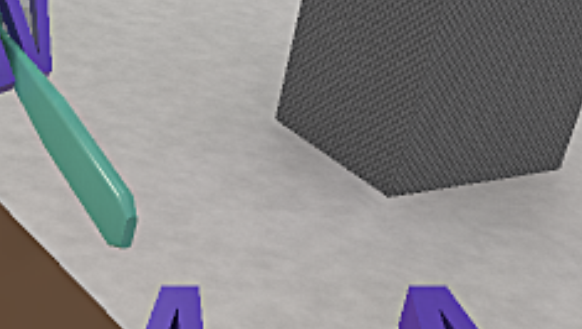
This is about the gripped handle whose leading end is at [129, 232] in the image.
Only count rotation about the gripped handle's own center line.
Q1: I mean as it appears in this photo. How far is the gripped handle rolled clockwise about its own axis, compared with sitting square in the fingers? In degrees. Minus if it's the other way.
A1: 18
